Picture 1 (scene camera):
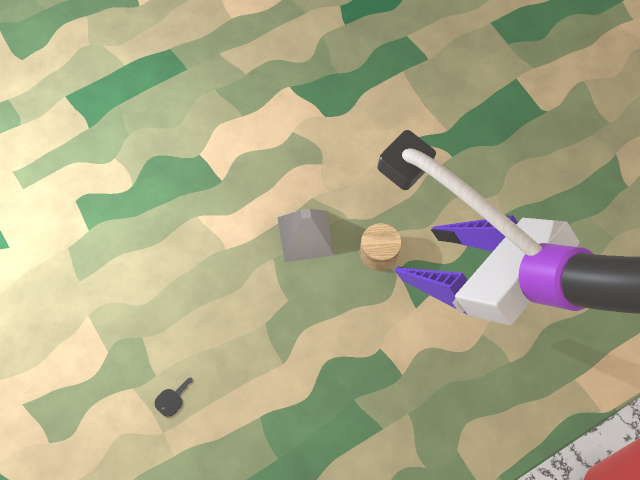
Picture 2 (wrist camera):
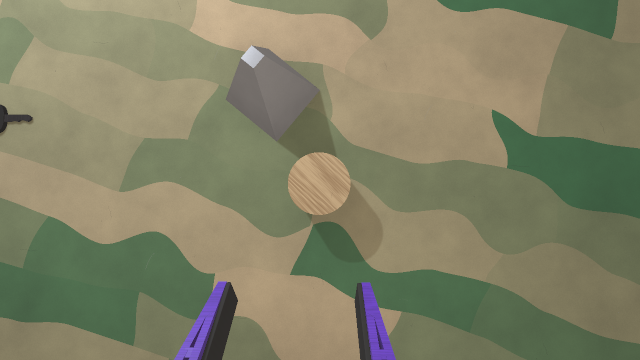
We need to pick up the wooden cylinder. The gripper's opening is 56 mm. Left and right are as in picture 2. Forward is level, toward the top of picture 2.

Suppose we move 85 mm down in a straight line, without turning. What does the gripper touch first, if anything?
Nothing
